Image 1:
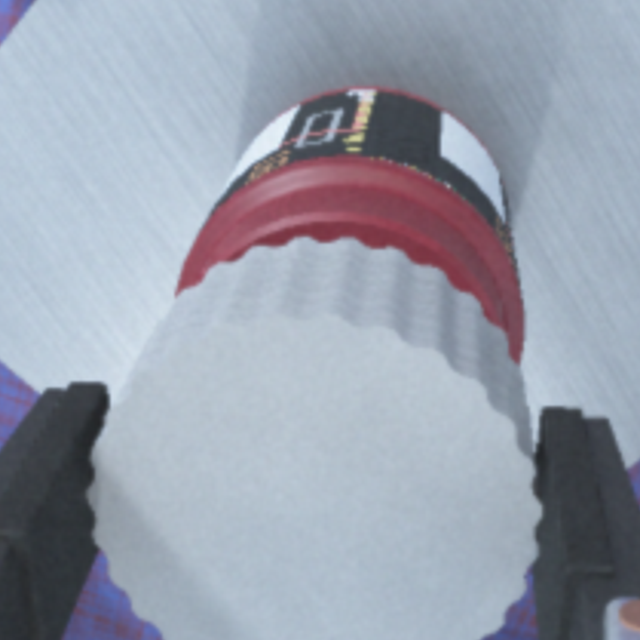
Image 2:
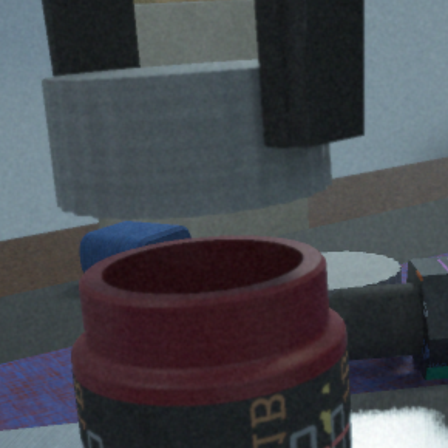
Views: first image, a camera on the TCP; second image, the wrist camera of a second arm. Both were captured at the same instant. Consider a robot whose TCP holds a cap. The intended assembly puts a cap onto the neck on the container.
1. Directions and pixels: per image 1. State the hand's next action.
It's lined up and straight, so slide it straight on.
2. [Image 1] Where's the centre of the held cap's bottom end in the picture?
(329, 427)
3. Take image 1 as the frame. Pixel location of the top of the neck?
(339, 376)
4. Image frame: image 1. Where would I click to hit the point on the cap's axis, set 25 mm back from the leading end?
(311, 522)
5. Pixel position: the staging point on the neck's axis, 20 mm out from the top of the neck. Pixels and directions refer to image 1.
(327, 438)
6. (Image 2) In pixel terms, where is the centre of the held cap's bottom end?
(196, 189)
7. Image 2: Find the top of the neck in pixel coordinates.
(203, 263)
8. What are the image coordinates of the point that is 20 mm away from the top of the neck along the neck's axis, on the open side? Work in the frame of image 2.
(195, 173)
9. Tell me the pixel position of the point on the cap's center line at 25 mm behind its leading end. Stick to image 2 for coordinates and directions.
(185, 72)
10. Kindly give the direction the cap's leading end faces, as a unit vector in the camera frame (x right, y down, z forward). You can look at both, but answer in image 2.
[0.07, 0.97, 0.21]
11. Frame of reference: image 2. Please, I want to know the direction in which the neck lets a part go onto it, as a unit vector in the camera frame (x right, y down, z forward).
[0.07, 0.97, 0.21]
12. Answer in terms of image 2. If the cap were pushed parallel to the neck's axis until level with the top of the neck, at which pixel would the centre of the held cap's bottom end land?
(202, 263)
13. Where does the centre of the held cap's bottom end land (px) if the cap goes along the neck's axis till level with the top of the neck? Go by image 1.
(338, 376)
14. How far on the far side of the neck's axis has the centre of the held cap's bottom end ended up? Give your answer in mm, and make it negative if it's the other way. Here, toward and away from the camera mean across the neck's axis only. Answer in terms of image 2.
0
